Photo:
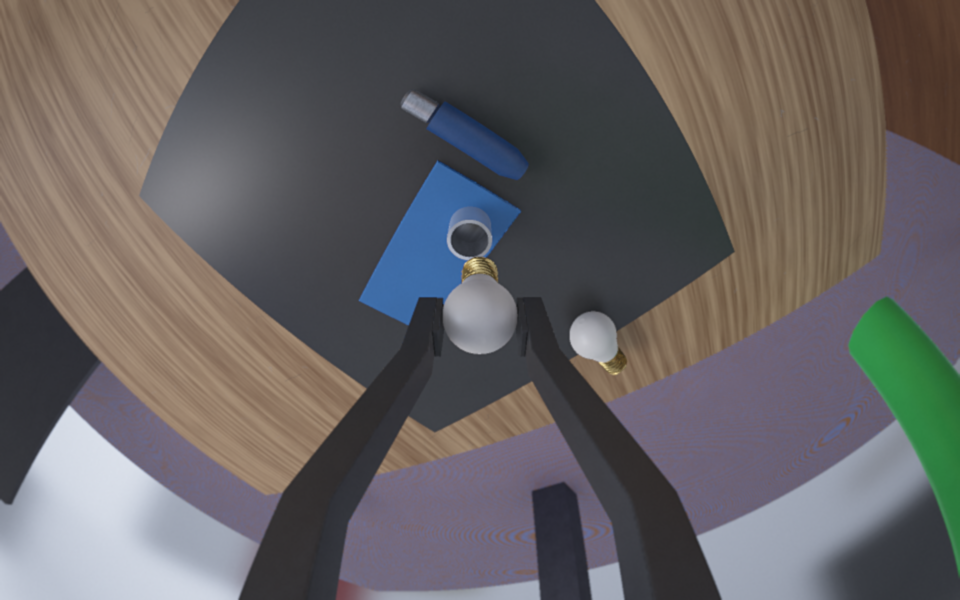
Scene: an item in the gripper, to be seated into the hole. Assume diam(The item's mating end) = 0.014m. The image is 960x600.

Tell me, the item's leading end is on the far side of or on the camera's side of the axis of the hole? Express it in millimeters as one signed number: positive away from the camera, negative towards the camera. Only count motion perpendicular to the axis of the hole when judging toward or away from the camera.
8
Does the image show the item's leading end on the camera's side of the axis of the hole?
No
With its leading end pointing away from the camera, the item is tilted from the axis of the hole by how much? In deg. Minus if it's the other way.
1
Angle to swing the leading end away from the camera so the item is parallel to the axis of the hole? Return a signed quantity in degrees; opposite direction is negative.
-1
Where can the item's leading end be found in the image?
[479, 271]
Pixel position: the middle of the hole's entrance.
[469, 240]
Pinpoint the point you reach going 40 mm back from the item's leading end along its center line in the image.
[480, 337]
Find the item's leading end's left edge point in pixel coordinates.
[462, 270]
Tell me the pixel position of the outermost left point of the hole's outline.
[450, 240]
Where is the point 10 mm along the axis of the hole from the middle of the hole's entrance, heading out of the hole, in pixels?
[468, 251]
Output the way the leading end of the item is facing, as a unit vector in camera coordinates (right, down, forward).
[-0.01, -0.57, 0.82]
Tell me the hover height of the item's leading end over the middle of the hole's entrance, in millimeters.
11 mm
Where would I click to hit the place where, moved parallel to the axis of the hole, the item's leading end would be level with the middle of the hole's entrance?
[479, 258]
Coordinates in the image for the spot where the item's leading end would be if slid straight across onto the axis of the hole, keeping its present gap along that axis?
[468, 252]
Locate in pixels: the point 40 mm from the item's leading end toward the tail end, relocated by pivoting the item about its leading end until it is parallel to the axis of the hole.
[479, 338]
